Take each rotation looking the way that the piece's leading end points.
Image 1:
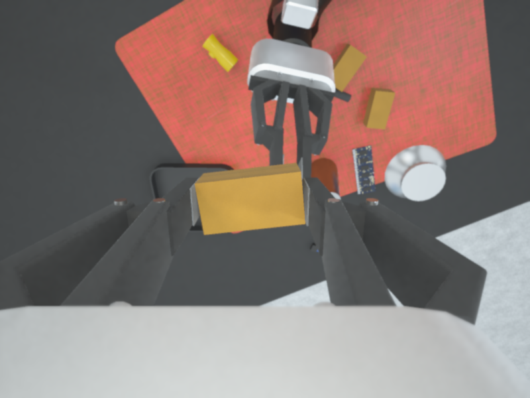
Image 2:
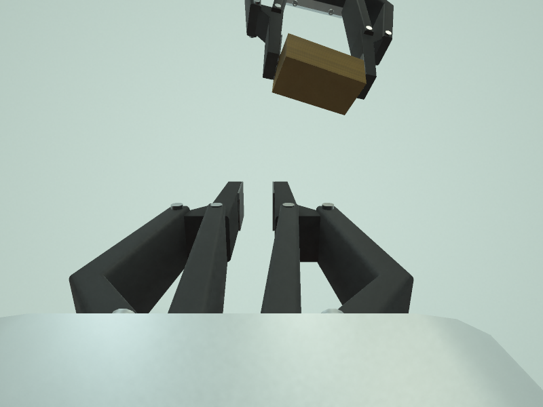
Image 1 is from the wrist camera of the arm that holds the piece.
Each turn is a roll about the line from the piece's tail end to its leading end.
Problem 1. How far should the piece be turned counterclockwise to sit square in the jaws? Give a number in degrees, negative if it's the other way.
-7
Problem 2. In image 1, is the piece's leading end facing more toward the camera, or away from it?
Away
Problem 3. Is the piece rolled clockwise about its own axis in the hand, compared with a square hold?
No
